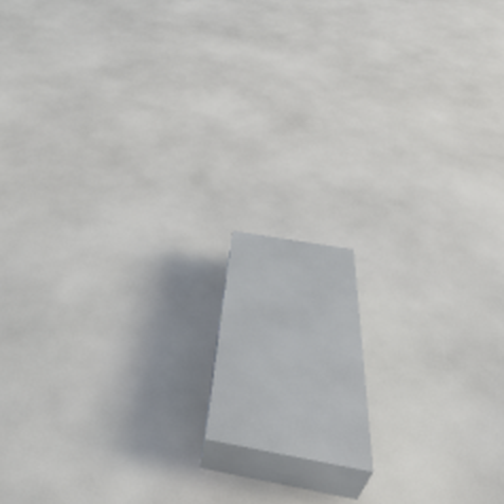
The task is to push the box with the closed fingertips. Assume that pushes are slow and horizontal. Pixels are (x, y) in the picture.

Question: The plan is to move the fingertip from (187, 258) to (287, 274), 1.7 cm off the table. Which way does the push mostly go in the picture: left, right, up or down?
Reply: right

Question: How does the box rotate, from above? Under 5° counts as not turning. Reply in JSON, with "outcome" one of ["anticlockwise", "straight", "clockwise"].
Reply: {"outcome": "clockwise"}
